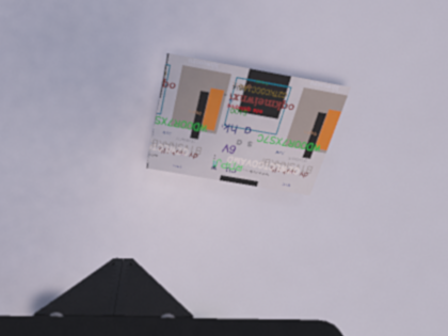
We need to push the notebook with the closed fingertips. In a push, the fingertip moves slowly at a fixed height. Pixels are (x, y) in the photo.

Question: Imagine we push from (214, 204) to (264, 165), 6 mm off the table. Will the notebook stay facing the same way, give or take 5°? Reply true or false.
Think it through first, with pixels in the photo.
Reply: In the photo, it goes mostly right.
The center of mass is at (242, 128).
The push's line passes below the center of mass.
Pushing right, below the center of mass, turns it counterclockwise.
Answer: false
